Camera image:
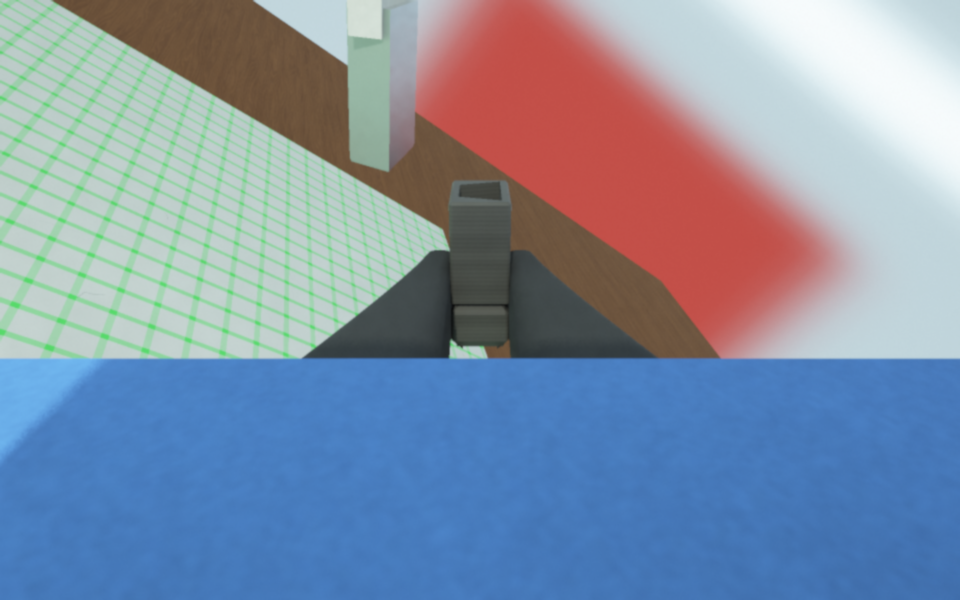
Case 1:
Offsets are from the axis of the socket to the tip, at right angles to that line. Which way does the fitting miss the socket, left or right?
left
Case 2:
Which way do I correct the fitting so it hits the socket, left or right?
right
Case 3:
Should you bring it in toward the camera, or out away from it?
Out away from it
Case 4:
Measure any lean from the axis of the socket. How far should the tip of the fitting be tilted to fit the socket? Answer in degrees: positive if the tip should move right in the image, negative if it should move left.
+4°
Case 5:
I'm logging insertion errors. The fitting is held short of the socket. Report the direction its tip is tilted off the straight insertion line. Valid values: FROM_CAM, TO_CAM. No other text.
FROM_CAM
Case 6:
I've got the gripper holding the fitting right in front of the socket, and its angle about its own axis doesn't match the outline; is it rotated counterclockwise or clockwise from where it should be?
It's rotated 10° clockwise from where it should be.
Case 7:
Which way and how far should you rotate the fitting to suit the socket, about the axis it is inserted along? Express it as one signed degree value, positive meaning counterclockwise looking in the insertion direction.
+10°
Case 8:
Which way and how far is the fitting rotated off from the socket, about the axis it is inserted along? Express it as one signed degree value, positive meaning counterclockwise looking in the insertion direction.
-10°
